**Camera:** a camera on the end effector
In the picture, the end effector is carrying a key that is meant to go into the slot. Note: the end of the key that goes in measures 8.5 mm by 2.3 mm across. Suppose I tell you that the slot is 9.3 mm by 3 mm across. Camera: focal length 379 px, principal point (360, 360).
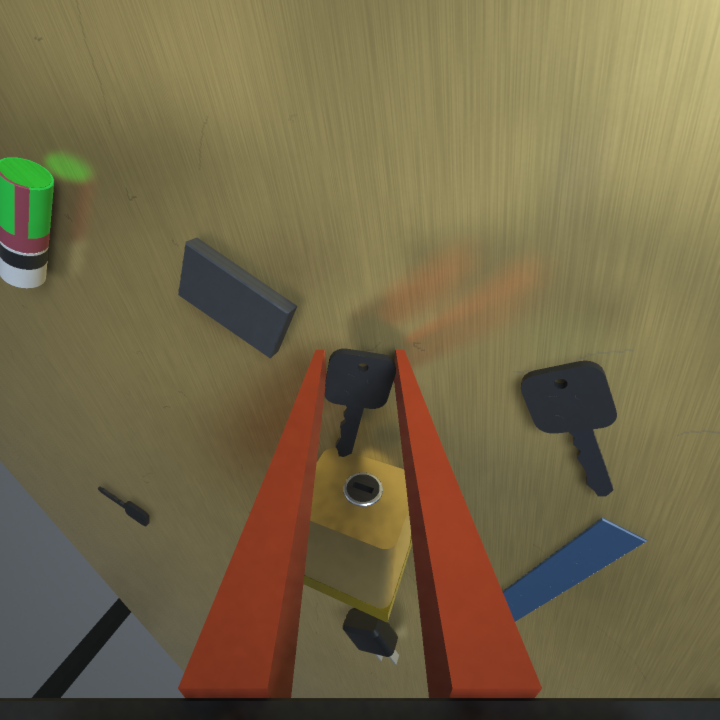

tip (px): (341, 454)
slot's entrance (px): (363, 487)
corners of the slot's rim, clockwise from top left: (354, 481), (374, 488), (371, 493), (352, 486)
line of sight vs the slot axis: 37.5 deg
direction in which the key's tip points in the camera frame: [-0.18, 0.78, 0.60]
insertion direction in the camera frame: [0.00, 0.83, 0.56]
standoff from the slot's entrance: 10.5 mm
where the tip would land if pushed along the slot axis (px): (341, 470)
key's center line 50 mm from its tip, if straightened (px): (337, 361)
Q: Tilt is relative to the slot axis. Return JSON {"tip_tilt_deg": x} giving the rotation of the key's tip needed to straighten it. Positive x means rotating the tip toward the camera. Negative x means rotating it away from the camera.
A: {"tip_tilt_deg": 3.7}
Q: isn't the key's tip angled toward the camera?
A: no
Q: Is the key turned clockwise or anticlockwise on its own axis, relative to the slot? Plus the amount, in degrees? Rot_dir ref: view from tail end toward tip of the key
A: anticlockwise, 22.6 deg
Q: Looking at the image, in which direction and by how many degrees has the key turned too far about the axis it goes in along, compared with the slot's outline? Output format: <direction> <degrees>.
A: counterclockwise 22.6
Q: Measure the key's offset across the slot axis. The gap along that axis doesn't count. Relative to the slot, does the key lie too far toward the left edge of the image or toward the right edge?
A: It lies too far toward the left edge.
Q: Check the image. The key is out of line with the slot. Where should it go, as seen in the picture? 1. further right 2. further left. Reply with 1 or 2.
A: 1
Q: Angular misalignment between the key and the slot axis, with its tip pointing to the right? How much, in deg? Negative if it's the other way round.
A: -10.4
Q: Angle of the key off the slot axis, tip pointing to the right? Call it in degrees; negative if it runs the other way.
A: -10.4
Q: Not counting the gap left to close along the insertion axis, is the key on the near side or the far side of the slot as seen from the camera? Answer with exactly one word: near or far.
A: far
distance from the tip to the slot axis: 13.6 mm
